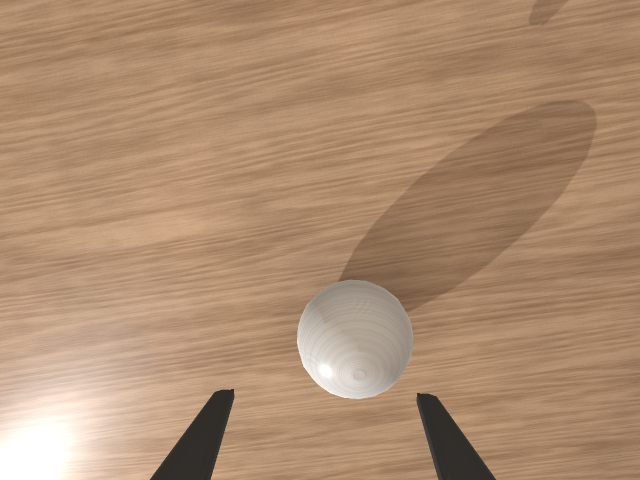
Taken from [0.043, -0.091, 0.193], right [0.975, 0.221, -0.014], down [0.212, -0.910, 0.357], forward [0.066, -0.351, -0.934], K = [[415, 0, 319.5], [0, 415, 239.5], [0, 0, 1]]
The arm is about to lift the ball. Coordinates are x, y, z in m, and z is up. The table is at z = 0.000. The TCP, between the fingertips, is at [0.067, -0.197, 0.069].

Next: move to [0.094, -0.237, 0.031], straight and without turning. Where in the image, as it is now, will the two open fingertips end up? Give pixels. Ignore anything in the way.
[291, 412] and [428, 415]

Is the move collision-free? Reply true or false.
true
